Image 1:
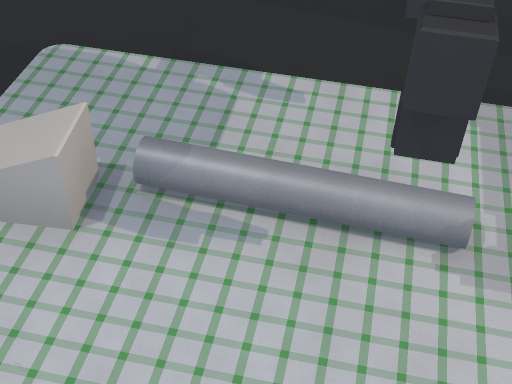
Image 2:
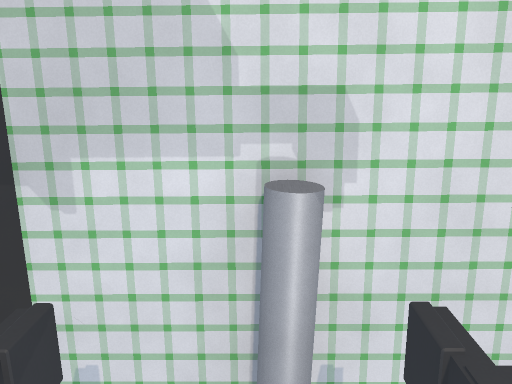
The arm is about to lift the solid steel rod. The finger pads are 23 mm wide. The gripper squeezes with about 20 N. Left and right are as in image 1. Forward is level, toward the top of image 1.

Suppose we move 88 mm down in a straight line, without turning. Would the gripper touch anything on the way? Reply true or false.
true
